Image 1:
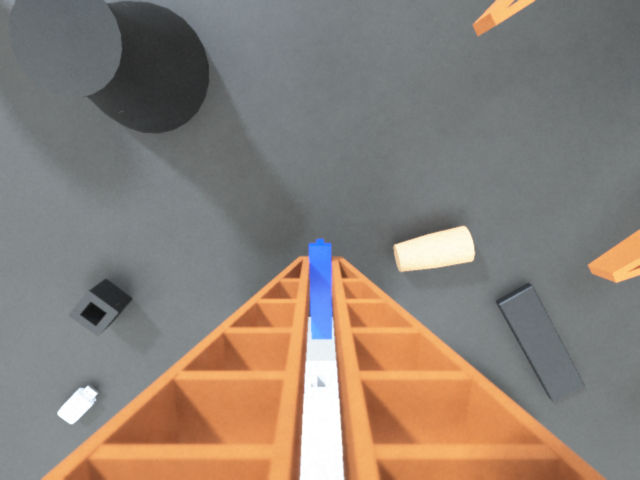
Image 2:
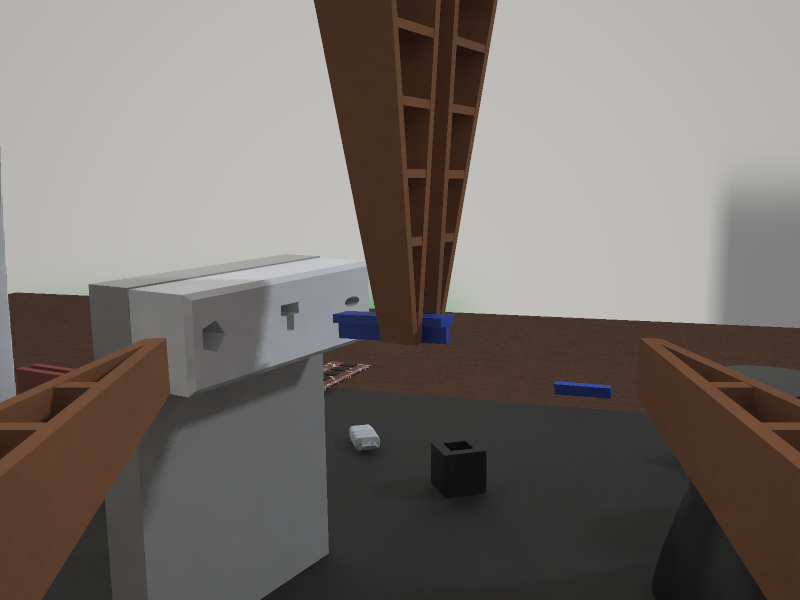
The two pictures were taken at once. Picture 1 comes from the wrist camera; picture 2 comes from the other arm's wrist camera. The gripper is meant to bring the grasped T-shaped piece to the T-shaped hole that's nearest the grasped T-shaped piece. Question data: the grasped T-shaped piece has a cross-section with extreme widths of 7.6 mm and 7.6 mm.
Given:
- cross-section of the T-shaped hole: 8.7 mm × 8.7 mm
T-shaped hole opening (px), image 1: x=321, y=380
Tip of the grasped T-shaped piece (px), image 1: x=321, y=334
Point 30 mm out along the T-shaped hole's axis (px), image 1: x=321, y=309
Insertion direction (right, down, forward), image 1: [0.00, 0.97, 0.25]
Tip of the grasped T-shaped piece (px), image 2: x=340, y=325
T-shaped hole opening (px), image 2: x=290, y=317
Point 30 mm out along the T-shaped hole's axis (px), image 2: x=369, y=325
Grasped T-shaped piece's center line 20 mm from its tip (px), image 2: x=397, y=327
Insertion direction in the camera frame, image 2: [-0.85, -0.07, 0.52]
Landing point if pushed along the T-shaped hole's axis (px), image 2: x=290, y=319
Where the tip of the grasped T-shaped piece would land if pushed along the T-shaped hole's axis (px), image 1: x=321, y=379
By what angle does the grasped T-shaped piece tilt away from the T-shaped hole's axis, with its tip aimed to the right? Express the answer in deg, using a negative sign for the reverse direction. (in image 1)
+1
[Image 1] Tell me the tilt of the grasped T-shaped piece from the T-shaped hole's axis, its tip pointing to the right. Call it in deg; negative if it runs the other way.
+1
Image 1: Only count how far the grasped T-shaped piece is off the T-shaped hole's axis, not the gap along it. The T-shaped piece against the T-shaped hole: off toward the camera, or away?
away
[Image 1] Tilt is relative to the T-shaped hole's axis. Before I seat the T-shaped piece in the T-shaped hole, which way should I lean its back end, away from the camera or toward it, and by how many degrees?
Away from the camera, by 3 degrees.
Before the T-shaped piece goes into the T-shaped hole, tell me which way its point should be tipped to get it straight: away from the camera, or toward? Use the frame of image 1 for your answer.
Toward
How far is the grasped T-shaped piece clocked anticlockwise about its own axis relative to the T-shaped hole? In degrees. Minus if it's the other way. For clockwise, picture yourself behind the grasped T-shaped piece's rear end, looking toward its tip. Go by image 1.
-1
